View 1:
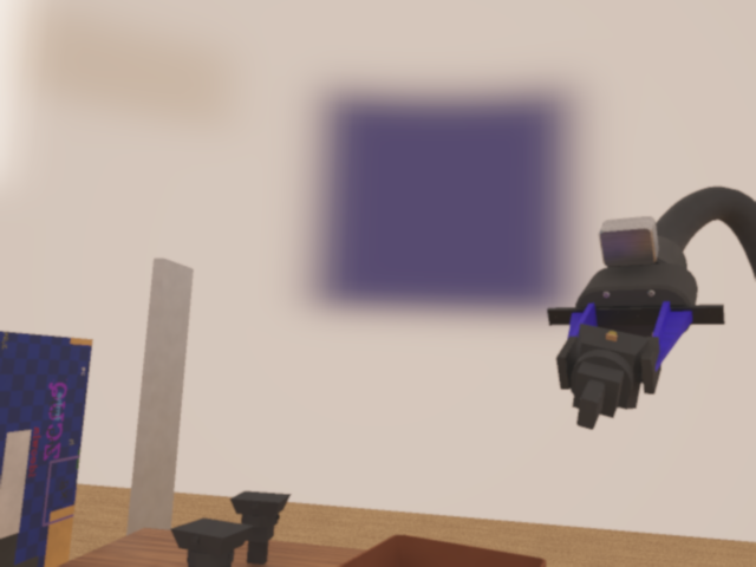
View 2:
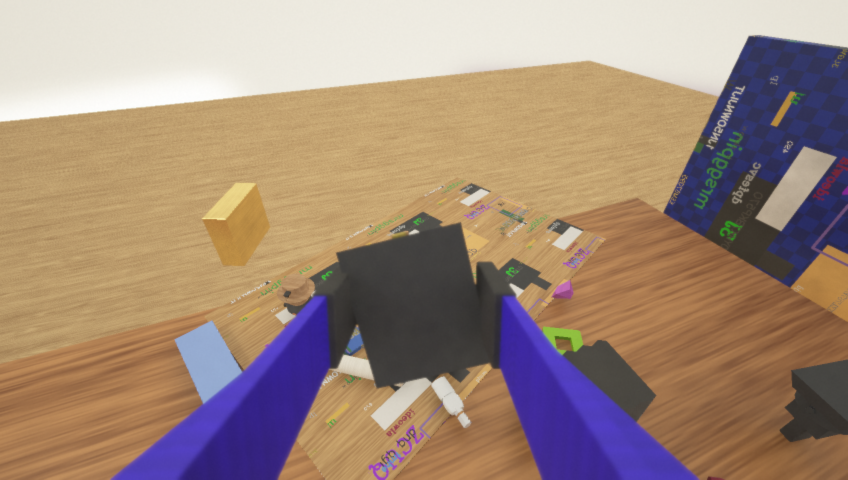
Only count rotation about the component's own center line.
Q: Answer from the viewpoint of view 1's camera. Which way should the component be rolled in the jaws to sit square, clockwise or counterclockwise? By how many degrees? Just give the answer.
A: Counterclockwise, 14°
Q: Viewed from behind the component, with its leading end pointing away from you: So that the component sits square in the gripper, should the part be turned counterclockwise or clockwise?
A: Clockwise
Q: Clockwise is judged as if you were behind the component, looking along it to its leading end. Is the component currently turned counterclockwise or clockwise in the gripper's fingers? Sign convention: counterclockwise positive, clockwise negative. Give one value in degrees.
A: +14
